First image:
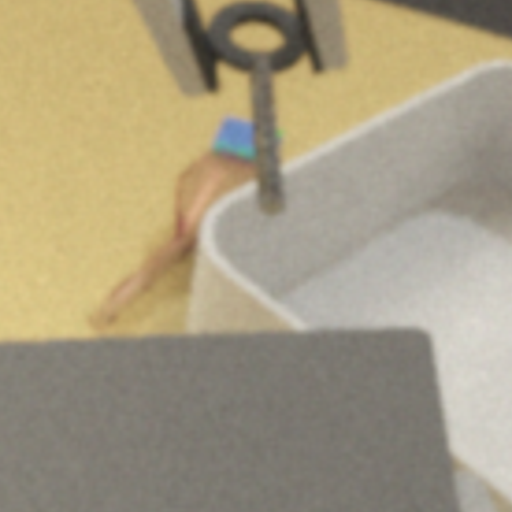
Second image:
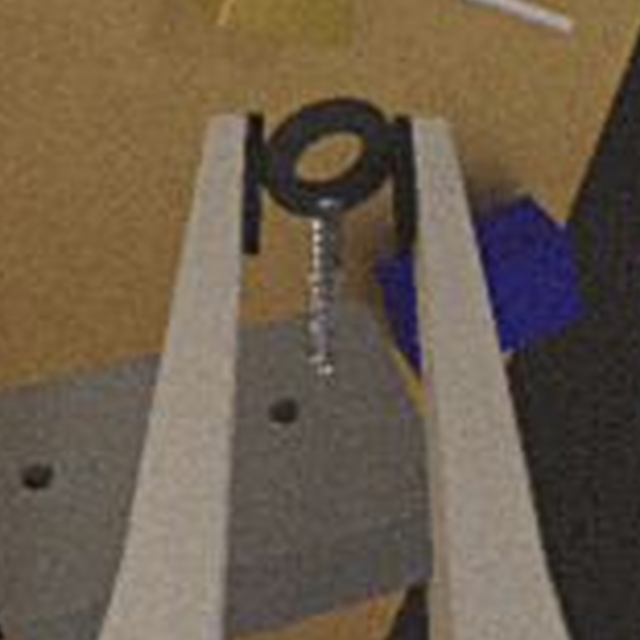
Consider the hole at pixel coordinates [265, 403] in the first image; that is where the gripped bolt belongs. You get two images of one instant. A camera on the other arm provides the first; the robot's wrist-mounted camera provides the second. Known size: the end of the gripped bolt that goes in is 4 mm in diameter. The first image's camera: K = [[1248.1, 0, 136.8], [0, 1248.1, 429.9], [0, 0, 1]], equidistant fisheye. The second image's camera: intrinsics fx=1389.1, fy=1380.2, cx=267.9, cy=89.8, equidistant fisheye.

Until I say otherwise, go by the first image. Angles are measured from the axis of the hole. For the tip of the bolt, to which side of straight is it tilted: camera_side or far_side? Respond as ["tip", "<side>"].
["tip", "camera_side"]
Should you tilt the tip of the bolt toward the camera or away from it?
away
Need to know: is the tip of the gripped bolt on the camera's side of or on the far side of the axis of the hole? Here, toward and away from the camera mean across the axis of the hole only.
camera's side
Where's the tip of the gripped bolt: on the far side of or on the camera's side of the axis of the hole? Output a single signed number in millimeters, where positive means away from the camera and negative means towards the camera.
-8.6
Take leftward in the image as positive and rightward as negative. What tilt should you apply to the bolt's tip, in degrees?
-2°
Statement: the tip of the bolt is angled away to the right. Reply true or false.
false
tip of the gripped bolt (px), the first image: [272, 208]
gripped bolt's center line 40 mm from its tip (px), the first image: [255, 15]
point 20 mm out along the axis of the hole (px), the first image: [251, 274]
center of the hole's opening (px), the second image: [284, 410]
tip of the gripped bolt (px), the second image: [320, 361]
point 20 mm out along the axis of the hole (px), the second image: [282, 334]
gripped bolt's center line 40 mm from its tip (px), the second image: [330, 121]
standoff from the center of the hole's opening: 25.3 mm
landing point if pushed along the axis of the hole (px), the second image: [319, 456]
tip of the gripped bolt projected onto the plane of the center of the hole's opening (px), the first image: [292, 373]
